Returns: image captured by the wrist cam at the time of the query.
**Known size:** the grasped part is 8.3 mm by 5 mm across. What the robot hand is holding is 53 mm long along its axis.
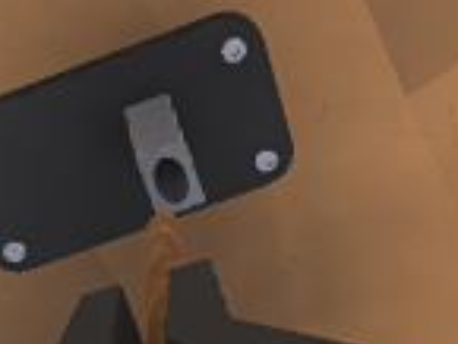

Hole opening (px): (171, 181)
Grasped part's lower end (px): (161, 236)
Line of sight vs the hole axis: 27 degrees
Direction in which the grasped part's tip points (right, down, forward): [0.01, -0.58, 0.81]
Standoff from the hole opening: 16.9 mm
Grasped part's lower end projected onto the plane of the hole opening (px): (148, 183)
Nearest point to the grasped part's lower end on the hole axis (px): (187, 232)
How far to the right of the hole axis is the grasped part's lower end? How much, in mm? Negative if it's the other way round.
-3.6
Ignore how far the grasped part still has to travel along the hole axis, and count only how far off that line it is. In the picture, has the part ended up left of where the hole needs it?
Yes
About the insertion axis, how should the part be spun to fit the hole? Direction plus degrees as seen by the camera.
CCW 28°
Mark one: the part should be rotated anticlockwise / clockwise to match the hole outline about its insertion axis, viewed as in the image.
anticlockwise
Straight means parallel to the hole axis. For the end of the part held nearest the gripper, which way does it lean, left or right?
left
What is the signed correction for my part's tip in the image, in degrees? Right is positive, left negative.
-6°
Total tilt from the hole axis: 6 degrees
